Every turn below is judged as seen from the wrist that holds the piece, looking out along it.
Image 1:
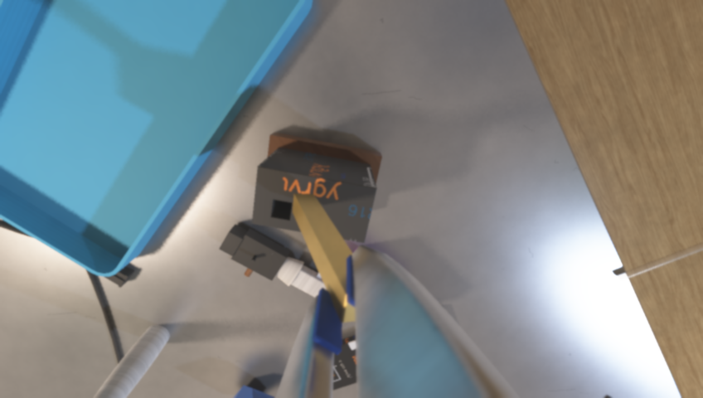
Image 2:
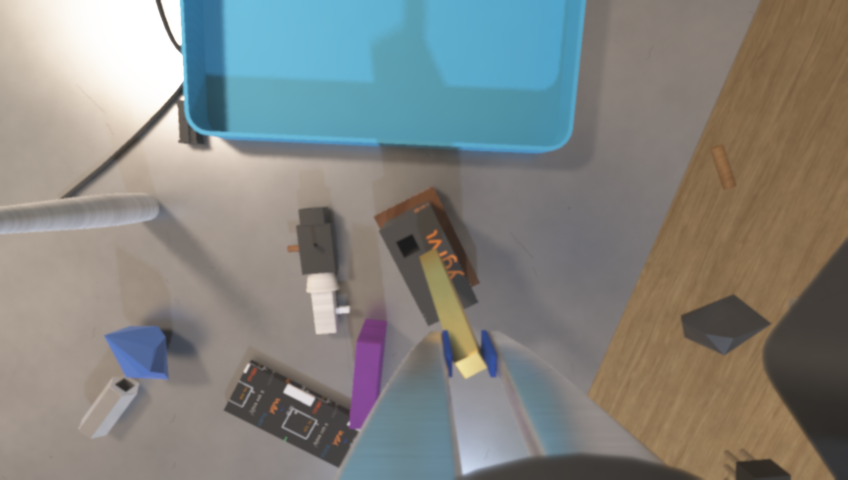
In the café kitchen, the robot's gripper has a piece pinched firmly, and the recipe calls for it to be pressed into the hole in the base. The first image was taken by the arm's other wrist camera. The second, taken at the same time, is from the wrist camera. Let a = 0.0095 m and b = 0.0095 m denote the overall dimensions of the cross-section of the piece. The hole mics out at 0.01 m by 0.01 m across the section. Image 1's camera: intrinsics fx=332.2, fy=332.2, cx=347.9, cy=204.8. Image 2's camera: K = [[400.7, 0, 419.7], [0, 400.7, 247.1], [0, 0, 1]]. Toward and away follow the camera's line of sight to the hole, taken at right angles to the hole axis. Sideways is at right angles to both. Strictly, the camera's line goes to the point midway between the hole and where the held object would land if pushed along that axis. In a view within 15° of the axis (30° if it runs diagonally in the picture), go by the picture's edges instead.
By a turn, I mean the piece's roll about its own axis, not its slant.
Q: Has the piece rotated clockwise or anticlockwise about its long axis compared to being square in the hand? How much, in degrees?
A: 28° anticlockwise
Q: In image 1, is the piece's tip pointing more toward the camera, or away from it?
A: Away
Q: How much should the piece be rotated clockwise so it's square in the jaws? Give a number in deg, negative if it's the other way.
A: 28
